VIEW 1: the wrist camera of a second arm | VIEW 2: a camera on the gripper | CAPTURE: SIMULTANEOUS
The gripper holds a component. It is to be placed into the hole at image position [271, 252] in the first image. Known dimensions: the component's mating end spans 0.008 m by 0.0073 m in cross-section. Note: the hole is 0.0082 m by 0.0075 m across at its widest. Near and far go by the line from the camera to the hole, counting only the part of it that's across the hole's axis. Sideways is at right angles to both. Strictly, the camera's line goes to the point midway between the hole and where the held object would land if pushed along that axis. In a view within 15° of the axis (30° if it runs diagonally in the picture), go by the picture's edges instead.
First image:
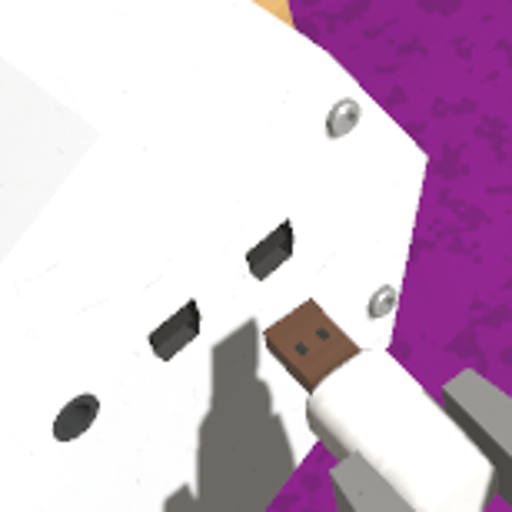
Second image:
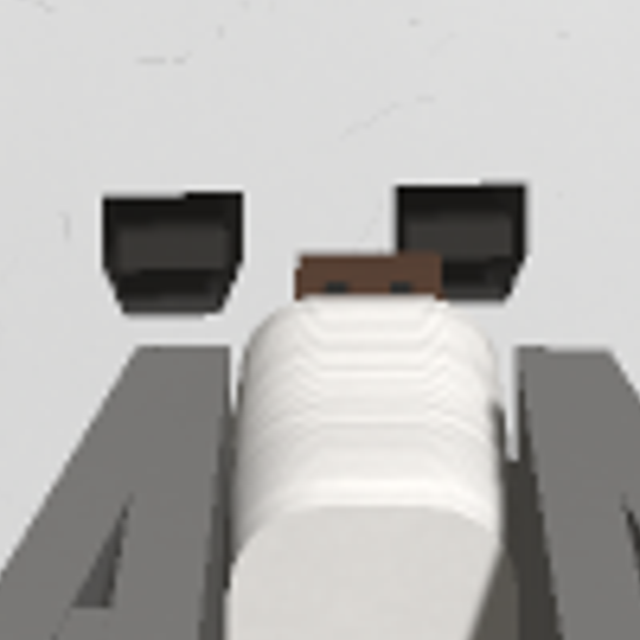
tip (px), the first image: (289, 328)
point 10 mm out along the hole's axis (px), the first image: (322, 290)
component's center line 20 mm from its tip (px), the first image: (383, 427)
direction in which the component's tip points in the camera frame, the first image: [-0.67, -0.64, 0.37]
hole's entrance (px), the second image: (460, 245)
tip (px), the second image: (367, 311)
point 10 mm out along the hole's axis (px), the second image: (488, 296)
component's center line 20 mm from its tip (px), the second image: (370, 469)
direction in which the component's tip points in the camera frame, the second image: [-0.04, -0.18, 0.98]
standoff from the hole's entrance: 10.9 mm
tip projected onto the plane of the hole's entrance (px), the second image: (344, 254)
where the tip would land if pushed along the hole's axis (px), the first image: (234, 286)

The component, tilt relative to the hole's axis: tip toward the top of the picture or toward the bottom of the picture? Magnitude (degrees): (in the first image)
7.8° up

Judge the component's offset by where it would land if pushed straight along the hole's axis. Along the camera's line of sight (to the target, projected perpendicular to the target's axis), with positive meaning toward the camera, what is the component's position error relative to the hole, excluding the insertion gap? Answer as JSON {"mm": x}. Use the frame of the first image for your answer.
{"mm": 2.3}

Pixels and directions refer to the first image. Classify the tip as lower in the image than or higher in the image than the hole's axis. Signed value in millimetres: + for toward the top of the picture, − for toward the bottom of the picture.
-6.7

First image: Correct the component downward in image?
No

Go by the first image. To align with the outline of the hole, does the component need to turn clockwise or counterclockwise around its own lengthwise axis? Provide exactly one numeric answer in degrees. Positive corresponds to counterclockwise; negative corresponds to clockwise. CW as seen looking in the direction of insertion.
0.0
